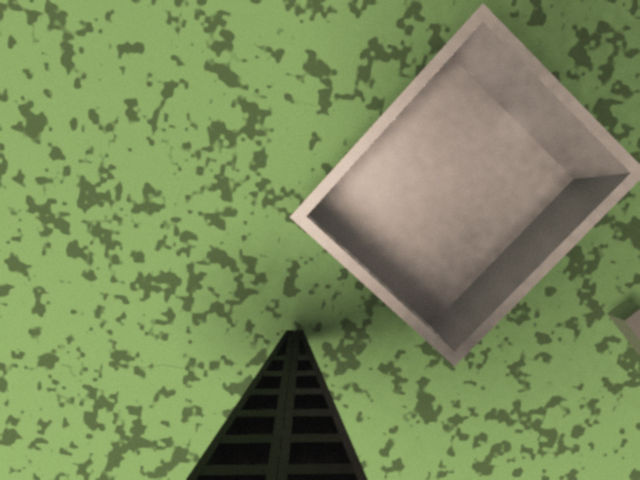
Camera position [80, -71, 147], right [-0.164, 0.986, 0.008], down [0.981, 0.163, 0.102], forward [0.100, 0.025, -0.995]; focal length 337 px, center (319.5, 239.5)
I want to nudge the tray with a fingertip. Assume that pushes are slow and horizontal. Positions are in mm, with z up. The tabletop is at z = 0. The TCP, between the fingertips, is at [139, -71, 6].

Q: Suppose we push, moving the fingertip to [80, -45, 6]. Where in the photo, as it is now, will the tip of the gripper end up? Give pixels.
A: [380, 215]

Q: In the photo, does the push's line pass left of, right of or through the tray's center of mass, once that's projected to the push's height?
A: Left of it

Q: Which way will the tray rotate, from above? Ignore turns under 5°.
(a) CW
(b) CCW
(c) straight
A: a
